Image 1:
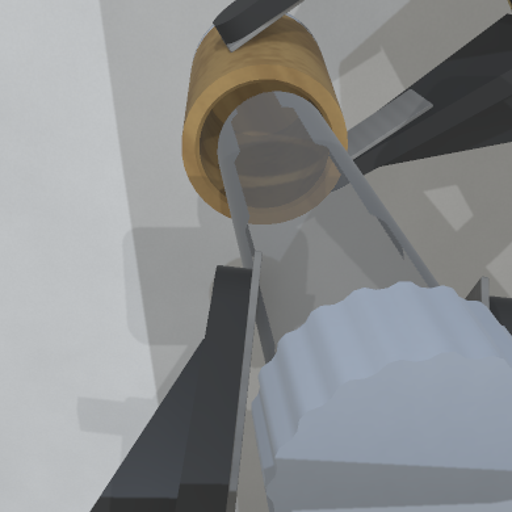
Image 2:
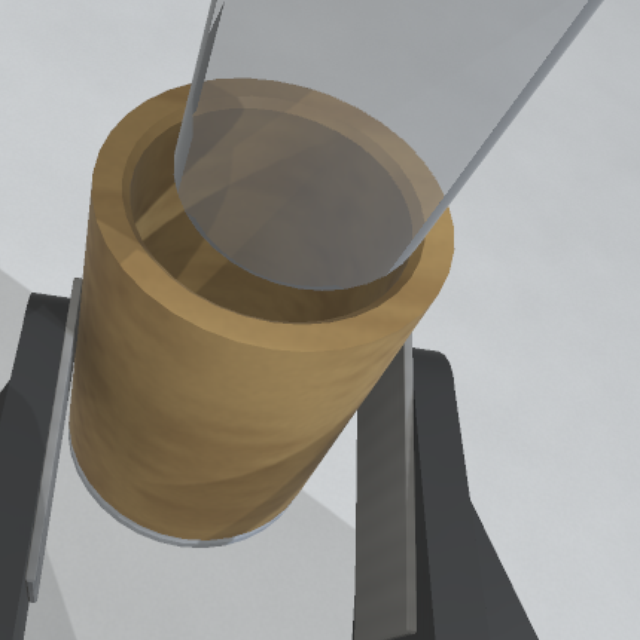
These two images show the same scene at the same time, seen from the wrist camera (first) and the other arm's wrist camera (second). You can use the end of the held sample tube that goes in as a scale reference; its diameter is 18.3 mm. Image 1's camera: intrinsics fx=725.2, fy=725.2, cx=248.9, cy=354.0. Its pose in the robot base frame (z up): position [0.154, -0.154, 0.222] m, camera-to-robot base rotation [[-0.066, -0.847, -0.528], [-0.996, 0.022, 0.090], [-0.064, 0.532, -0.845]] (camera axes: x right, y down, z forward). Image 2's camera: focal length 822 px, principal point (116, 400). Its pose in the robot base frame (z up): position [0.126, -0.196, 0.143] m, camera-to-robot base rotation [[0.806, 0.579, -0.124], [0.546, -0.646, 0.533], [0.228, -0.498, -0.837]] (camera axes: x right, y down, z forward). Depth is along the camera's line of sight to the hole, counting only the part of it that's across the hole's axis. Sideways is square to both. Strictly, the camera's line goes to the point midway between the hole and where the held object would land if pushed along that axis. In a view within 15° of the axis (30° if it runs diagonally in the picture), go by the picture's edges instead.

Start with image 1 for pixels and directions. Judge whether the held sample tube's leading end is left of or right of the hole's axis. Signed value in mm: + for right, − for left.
1.4
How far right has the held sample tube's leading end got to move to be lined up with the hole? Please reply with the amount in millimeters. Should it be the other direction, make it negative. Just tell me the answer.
-1.4
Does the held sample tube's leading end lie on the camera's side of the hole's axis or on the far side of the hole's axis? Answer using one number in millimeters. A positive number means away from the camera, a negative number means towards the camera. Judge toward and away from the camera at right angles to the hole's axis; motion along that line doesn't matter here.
-1.6
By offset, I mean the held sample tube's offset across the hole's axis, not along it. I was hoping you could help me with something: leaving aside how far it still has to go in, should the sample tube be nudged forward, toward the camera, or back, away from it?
back
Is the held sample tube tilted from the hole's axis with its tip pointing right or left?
Left
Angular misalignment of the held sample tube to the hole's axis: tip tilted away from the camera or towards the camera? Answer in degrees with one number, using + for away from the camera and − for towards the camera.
4
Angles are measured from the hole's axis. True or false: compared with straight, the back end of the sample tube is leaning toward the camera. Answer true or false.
true
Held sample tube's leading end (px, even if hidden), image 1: (273, 148)
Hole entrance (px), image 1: (264, 150)
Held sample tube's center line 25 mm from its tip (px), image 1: (299, 207)
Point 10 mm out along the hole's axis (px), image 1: (267, 175)
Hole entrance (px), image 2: (274, 199)
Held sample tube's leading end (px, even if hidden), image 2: (298, 187)
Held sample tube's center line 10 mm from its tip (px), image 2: (348, 81)
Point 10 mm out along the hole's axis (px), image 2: (314, 90)
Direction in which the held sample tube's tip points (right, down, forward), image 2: [-0.10, 0.40, 0.91]
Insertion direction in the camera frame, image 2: [-0.10, 0.51, 0.86]
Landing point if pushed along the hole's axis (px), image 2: (285, 220)
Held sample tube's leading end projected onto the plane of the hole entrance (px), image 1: (272, 139)
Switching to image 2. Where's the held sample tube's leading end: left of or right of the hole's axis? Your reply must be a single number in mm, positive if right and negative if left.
1.3
